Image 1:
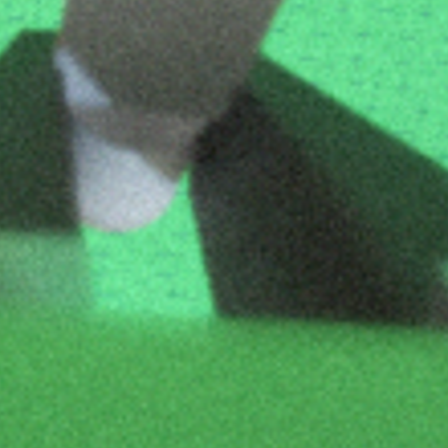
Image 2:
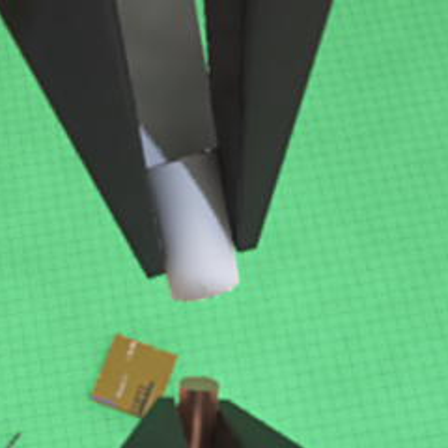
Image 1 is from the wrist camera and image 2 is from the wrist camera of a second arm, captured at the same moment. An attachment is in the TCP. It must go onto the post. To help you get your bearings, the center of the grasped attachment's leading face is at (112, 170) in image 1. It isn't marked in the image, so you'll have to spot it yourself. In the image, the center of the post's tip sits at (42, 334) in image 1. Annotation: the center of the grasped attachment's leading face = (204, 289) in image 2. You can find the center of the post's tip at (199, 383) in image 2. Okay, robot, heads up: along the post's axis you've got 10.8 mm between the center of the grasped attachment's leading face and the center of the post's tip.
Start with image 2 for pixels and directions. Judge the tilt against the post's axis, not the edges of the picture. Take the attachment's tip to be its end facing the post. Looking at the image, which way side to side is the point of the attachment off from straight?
Right
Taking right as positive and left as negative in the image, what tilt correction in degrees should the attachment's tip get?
-16°
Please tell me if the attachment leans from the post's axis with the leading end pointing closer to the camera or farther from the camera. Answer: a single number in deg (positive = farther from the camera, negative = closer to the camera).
3
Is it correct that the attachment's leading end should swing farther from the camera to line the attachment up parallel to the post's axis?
No
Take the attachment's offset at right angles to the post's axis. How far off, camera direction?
11.9 mm too far from the camera.
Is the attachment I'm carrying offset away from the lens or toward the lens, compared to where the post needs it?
It's offset away from the lens.
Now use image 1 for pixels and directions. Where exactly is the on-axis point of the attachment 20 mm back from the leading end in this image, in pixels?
(141, 73)
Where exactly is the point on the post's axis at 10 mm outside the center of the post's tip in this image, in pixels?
(85, 311)
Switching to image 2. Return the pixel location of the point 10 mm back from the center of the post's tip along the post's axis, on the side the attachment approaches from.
(205, 316)
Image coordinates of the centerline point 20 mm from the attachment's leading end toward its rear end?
(176, 152)
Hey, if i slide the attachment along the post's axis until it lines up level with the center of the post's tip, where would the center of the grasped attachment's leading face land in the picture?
(198, 355)
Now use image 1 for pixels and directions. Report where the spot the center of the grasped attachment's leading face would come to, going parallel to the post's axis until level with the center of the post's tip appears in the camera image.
(66, 206)
